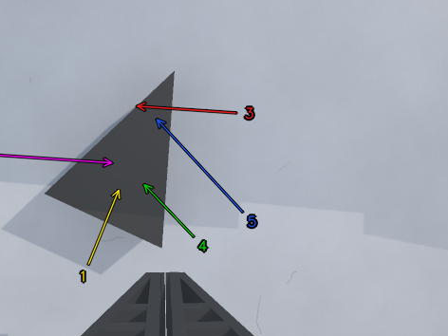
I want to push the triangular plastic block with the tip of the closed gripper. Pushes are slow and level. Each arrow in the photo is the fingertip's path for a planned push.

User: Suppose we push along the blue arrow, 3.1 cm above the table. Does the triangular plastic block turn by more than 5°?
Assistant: Yes
